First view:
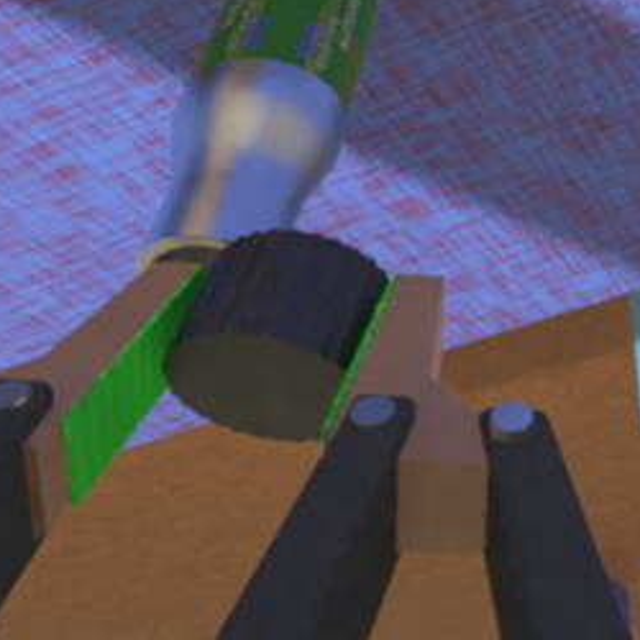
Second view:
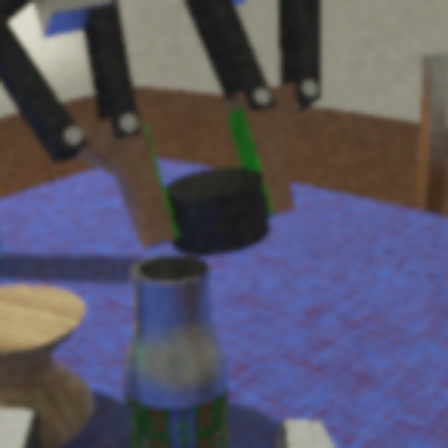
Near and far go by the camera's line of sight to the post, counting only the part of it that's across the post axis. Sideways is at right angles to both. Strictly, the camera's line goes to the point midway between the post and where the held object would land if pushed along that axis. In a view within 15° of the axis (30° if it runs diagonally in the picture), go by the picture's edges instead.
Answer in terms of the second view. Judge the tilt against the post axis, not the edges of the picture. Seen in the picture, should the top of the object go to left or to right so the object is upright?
right
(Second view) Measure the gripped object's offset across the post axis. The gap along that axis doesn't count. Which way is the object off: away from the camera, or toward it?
away
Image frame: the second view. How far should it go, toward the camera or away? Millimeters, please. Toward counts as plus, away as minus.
+9.8 mm
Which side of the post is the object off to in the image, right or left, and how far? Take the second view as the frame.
Right, 14.1 mm
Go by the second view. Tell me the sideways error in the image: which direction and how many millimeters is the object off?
Right, 14.1 mm
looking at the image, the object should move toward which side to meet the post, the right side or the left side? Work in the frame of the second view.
the left side
